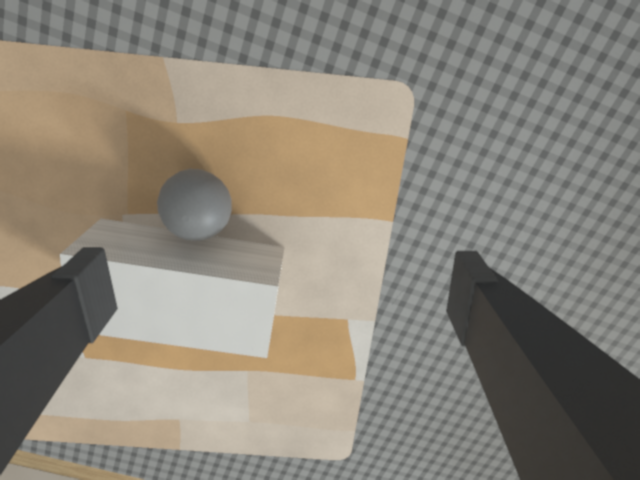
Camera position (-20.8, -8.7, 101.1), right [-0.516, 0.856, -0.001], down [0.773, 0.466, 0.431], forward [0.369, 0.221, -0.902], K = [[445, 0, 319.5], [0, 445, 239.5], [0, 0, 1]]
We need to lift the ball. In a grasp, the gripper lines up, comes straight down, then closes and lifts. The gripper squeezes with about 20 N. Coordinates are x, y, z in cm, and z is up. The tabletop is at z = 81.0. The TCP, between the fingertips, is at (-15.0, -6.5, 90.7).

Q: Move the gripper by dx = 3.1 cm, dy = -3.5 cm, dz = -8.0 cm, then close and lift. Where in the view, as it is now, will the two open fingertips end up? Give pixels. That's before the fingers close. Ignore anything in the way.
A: (87, 202) and (294, 204)

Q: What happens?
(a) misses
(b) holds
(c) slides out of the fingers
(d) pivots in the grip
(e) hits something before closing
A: b

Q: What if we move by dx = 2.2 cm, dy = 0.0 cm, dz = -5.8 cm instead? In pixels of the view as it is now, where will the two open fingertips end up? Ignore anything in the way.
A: (154, 246) and (378, 248)

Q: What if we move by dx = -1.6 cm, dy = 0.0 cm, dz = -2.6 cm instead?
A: (166, 196) and (460, 199)
